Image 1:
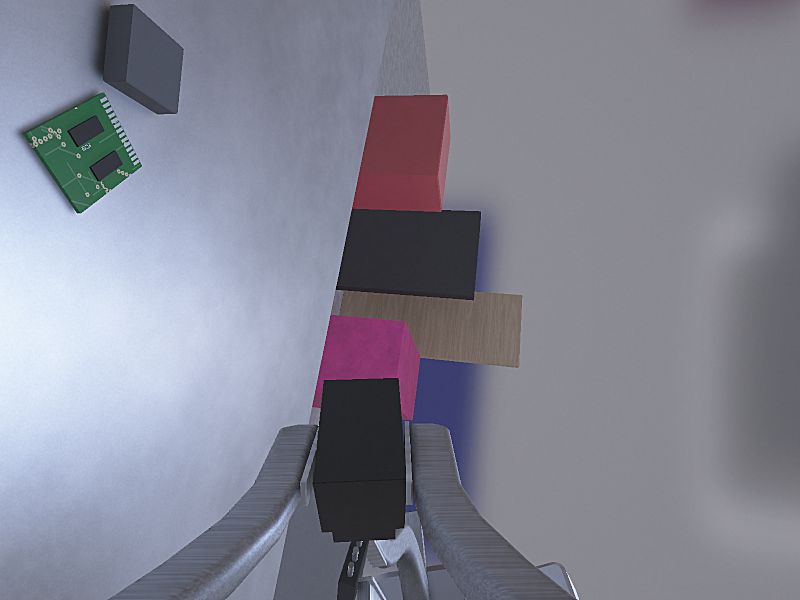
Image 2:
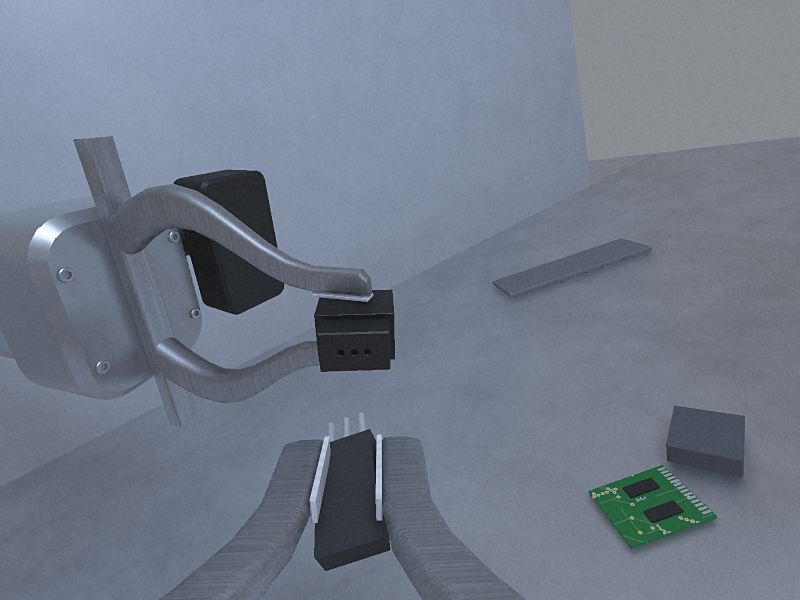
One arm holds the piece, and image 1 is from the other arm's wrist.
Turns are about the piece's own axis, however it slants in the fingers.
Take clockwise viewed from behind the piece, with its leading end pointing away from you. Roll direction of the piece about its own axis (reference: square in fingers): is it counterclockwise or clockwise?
Counterclockwise

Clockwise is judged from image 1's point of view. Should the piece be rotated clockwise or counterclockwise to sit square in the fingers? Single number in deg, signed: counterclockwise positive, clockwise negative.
17

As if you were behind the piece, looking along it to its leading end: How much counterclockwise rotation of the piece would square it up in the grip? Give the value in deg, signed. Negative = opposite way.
-17

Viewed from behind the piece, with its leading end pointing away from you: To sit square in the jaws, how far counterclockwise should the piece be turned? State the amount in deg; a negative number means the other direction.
-17
